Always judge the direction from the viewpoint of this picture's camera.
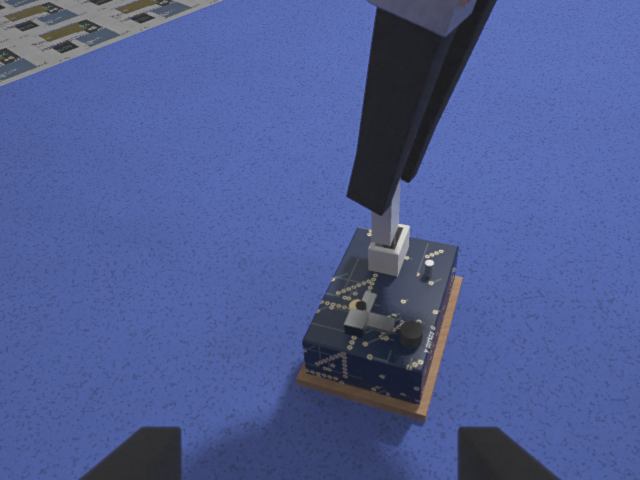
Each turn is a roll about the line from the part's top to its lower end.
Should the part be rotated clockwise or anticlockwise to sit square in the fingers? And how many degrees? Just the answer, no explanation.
12° clockwise
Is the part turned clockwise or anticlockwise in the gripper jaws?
anticlockwise
